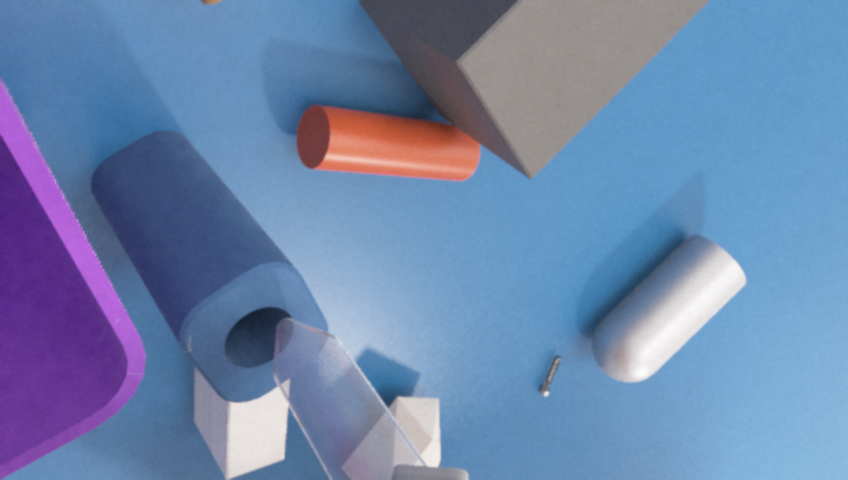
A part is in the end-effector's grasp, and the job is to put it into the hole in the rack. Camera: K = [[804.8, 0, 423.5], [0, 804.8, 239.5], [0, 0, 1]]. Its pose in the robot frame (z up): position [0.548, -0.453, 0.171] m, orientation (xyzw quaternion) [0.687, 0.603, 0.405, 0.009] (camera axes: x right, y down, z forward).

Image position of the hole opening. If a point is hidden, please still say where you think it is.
(259, 337)

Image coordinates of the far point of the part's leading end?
(288, 330)

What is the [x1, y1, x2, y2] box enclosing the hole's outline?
[224, 306, 293, 367]

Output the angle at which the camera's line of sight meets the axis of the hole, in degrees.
45 deg

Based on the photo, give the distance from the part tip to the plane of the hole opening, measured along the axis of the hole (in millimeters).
0.3 mm

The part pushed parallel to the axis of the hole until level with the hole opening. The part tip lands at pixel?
(284, 324)

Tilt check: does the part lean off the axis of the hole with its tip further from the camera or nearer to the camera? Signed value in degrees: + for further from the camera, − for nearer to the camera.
4

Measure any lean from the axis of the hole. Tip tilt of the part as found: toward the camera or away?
As found, the tip is tilted 4° away from the camera.

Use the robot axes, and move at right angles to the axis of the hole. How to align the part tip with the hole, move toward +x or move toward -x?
+x

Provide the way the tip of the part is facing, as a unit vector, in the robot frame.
[0.05, 0.08, -1.00]

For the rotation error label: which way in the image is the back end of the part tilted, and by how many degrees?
Left, 3°

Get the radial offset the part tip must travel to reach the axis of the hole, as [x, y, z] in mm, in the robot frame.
[1.2, -5.2, 0.0]

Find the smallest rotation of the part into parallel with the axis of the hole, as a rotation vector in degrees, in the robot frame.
[-5, 3, 0]
